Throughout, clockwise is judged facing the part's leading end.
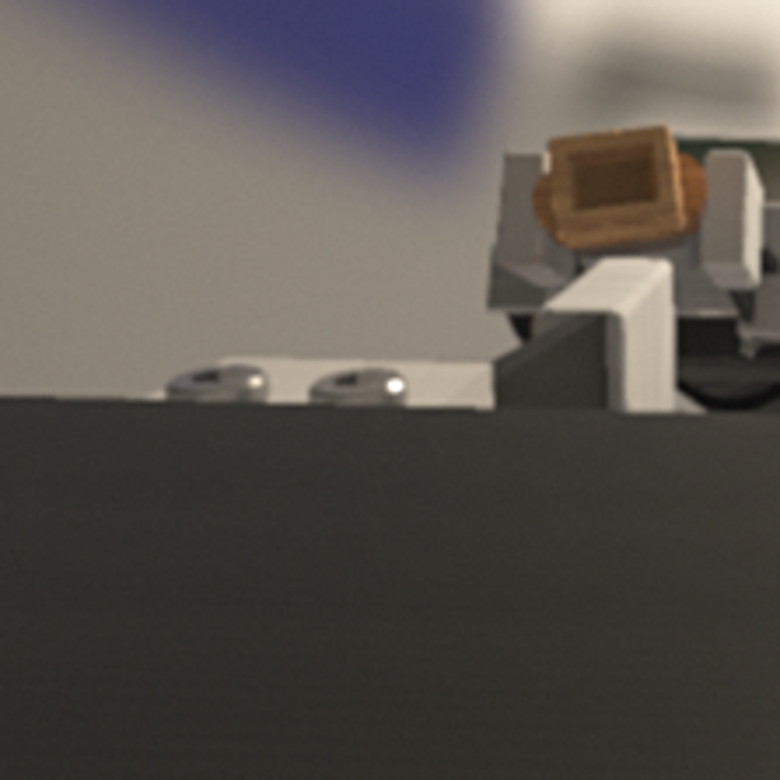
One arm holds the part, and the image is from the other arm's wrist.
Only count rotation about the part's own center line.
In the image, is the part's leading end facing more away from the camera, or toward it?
toward

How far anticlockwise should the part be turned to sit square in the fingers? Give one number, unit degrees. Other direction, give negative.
-10
